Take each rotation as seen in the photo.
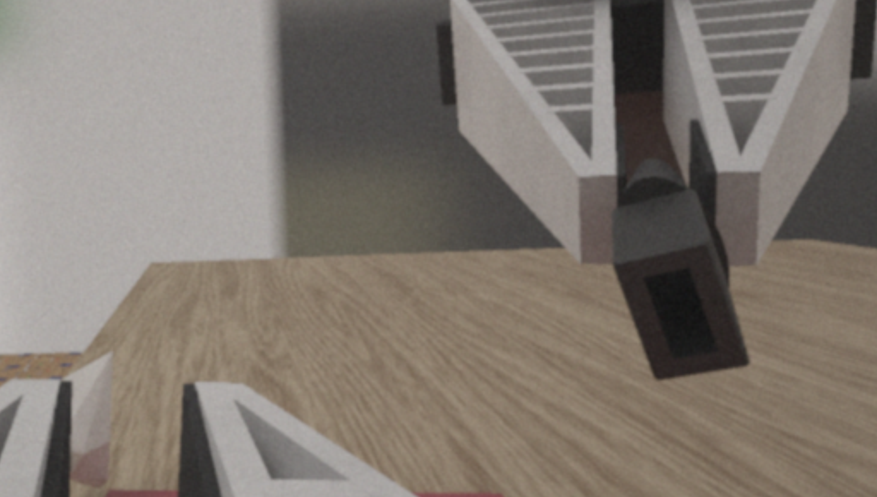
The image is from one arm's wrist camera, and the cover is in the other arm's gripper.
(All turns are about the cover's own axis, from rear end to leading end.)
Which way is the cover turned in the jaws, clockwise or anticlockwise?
Anticlockwise
